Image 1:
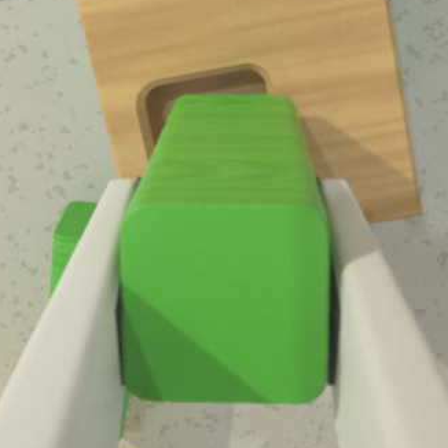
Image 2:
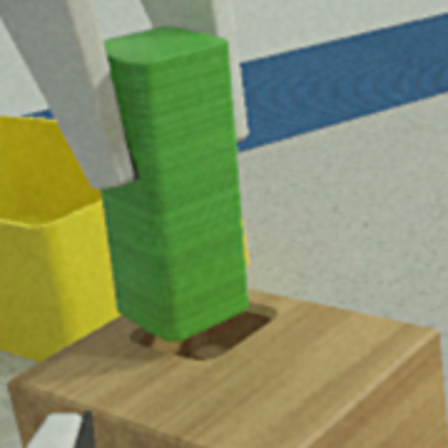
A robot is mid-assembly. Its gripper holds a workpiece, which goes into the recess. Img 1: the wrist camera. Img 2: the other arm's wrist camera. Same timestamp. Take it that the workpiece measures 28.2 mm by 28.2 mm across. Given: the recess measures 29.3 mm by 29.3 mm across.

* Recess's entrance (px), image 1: [213, 138]
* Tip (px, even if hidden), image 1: [234, 154]
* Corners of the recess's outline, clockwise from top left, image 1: [140, 91], [262, 68], [285, 184], [166, 205]
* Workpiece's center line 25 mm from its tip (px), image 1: [232, 189]
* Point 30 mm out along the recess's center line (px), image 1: [209, 189]
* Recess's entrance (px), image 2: [204, 324]
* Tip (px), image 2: [182, 308]
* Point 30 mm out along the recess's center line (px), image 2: [187, 225]
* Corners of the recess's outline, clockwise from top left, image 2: [130, 337], [200, 294], [277, 312], [208, 359]
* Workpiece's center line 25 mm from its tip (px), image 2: [174, 225]
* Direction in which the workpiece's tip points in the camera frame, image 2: [0.05, 0.92, 0.39]
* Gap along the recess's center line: 6.8 mm
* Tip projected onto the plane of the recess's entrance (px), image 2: [186, 330]
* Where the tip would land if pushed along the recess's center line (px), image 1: [234, 143]
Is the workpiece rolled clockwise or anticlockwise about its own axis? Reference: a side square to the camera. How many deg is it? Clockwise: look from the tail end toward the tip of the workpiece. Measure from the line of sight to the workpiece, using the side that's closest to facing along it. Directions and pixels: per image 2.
33° anticlockwise
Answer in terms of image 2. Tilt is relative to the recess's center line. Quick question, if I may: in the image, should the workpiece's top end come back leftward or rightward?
It should come back 3° leftward.
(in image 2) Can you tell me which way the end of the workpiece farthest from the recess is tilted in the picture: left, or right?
Right
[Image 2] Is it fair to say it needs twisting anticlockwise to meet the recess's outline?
Yes
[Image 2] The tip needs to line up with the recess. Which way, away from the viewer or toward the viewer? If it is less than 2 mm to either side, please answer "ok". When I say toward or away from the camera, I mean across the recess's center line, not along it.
ok
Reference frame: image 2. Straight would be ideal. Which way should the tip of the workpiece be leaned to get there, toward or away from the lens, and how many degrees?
Toward the lens, 4°
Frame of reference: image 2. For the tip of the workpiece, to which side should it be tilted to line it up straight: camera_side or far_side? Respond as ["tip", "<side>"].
["tip", "camera_side"]
